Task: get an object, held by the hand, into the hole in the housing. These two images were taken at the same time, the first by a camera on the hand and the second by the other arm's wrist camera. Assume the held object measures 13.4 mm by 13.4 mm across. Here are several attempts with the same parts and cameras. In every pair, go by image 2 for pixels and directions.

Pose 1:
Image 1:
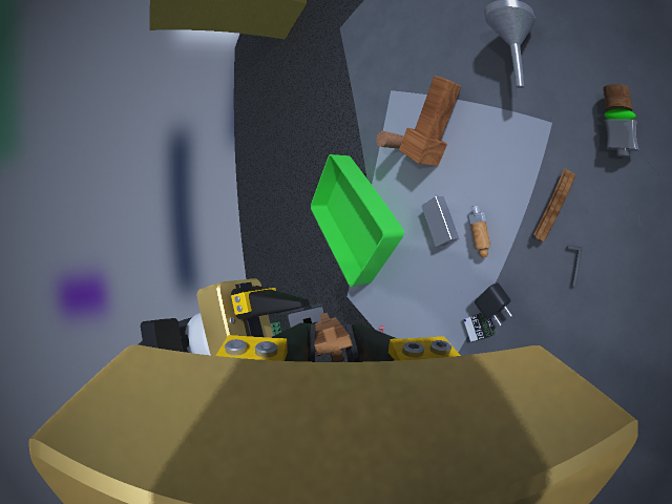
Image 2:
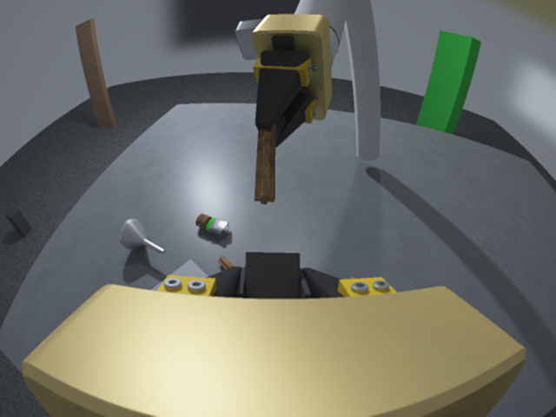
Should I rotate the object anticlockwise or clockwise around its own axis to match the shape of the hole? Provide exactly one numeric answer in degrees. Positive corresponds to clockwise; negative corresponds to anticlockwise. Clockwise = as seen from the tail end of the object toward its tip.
3.2
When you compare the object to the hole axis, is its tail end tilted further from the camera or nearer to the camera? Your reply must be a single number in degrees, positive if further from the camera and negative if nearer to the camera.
0.0
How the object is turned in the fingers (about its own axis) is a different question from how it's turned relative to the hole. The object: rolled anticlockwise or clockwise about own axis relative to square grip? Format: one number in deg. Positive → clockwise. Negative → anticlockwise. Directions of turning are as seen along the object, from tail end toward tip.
-17.6

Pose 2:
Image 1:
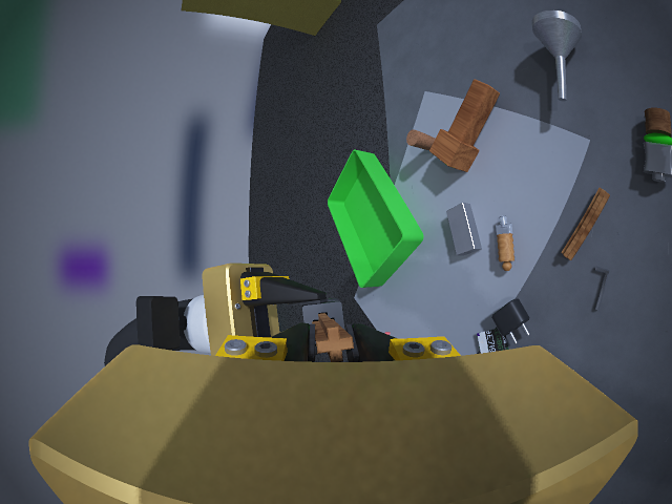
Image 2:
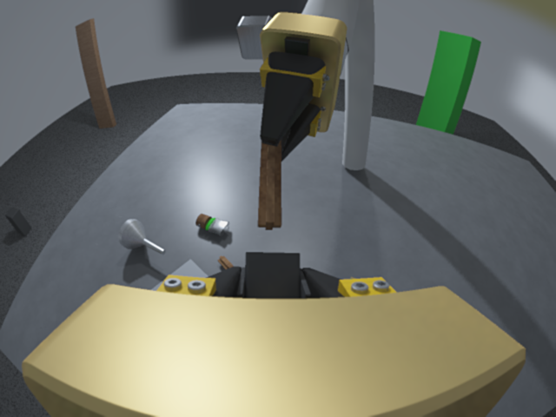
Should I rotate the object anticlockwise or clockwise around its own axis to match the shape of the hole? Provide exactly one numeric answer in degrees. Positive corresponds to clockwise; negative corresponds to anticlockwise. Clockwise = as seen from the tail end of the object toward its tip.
0.6
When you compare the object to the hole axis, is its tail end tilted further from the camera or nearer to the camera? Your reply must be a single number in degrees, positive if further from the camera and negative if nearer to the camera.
2.1
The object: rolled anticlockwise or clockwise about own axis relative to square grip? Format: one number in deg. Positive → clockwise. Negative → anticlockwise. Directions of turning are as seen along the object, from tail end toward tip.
-8.4

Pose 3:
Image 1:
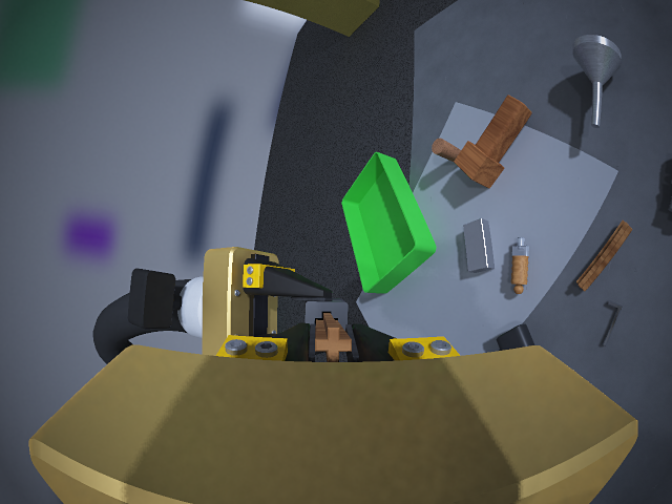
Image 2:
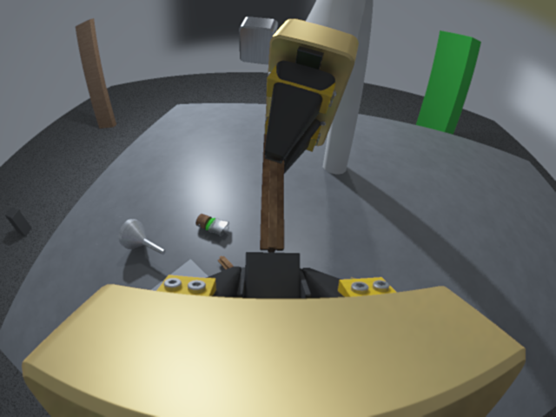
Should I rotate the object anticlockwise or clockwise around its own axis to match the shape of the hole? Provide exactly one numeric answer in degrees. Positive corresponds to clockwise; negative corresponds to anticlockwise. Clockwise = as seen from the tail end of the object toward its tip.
0.0
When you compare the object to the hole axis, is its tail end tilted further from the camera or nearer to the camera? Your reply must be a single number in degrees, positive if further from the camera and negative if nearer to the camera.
-0.1
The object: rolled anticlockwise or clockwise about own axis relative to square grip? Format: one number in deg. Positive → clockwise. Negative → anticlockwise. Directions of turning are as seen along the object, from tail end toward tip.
0.0

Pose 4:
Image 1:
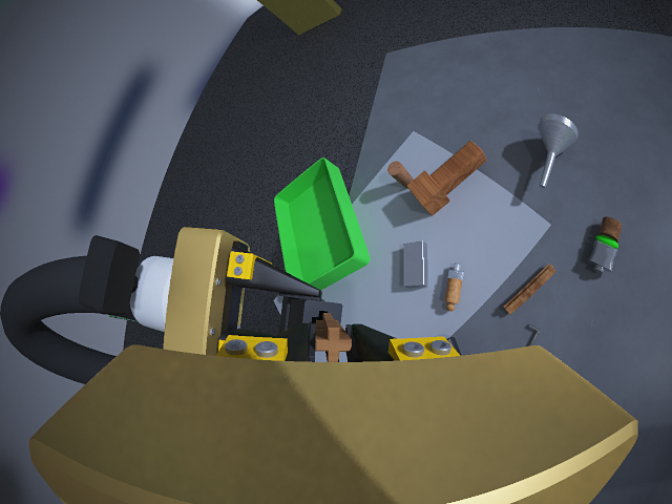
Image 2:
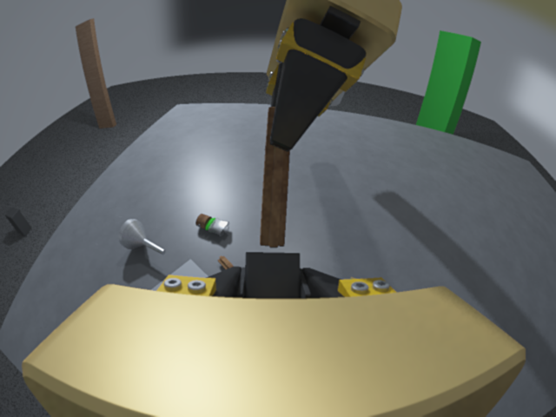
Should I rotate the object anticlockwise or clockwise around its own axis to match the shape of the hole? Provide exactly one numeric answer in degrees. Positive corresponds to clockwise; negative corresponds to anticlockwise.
5.9
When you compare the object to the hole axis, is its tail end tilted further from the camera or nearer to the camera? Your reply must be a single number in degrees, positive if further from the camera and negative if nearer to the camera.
-23.2
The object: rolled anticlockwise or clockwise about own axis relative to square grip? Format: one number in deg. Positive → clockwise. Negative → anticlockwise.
0.0
